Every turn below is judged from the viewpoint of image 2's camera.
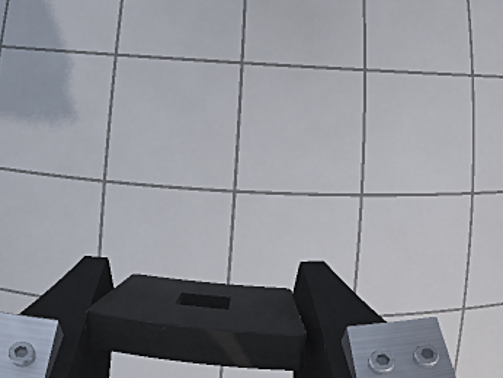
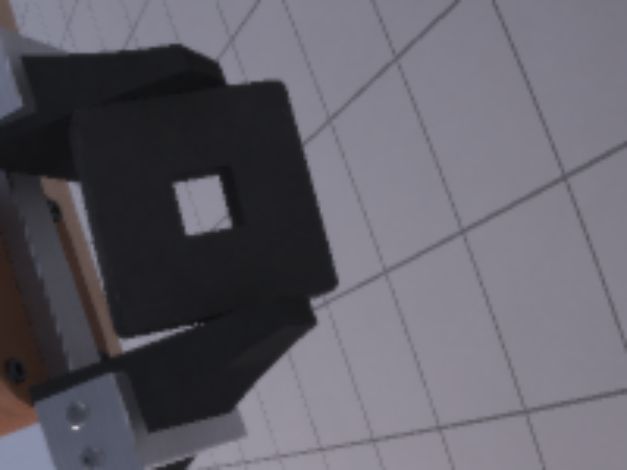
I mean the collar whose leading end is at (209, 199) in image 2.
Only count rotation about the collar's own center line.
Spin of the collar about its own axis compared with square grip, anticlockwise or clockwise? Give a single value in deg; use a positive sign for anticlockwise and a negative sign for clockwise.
-5

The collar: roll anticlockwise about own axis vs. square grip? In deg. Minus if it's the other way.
-5
